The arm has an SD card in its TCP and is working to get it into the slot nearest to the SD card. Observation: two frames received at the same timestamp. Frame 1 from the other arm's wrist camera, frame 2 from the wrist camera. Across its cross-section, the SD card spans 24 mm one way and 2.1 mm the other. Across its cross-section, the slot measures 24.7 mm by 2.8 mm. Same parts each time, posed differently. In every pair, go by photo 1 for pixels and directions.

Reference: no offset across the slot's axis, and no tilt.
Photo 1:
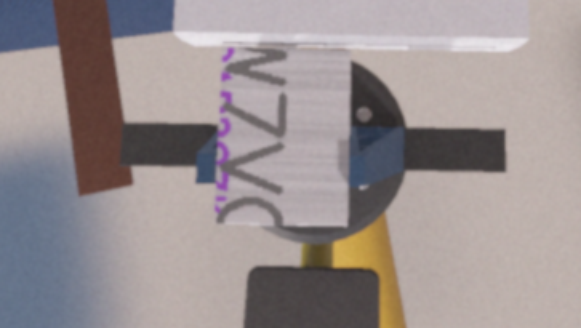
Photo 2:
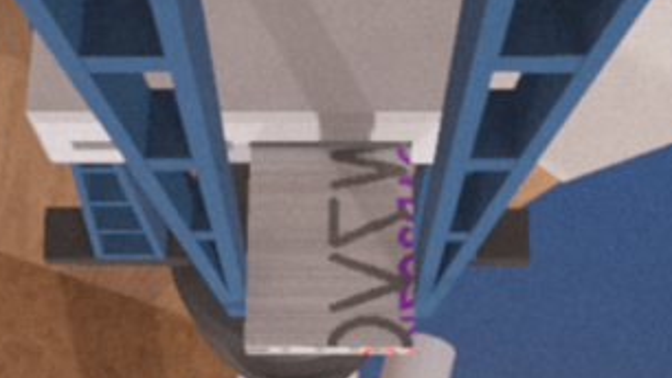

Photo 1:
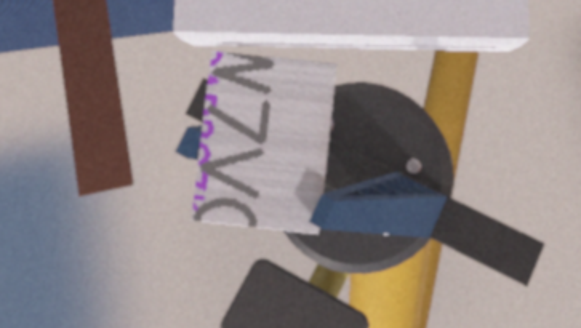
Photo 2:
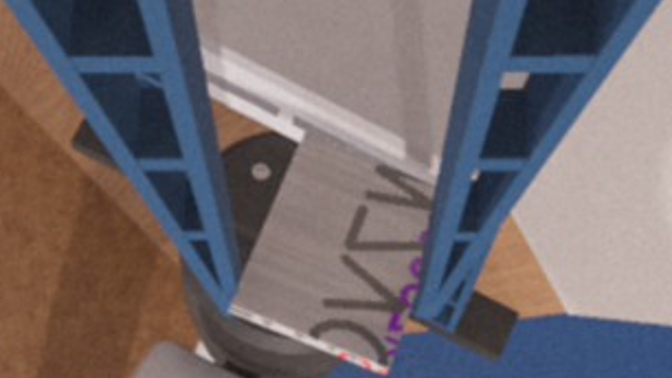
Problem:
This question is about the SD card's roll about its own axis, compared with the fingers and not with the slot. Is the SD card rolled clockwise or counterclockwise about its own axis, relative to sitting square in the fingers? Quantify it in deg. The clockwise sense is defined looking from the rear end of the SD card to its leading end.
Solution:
Clockwise, 12 deg
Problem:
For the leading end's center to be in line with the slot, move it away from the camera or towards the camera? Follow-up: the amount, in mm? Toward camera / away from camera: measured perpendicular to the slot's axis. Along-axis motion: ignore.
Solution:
Towards, 3.4 mm
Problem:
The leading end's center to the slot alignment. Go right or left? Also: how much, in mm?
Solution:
Right, 2.3 mm
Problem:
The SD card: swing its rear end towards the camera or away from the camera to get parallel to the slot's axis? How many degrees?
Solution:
Towards, 4 deg
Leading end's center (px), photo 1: (274, 57)
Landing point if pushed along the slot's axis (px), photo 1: (275, 45)
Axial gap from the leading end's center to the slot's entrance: 2.3 mm

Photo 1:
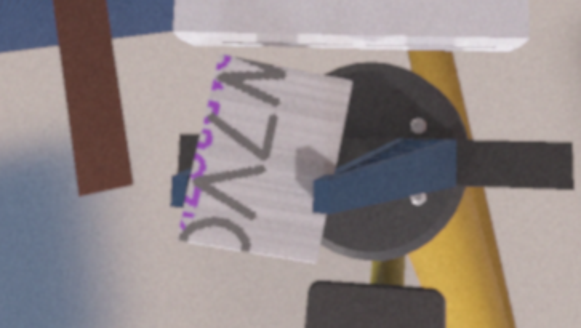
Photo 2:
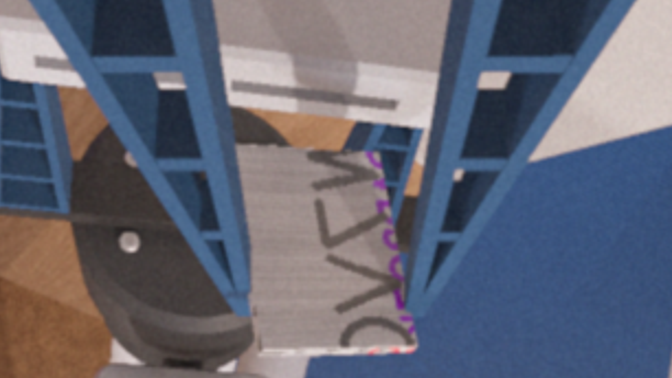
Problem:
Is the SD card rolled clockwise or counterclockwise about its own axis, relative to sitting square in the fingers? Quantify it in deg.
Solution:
Clockwise, 22 deg
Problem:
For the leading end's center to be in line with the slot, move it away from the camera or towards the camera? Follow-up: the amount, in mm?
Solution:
Away, 6.7 mm
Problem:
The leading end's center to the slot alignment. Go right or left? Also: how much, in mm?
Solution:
Right, 0.1 mm
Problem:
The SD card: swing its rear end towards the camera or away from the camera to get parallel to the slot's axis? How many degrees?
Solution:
Towards, 1 deg
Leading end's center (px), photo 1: (286, 67)
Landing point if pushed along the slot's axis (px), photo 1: (287, 39)
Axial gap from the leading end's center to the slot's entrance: 5.0 mm
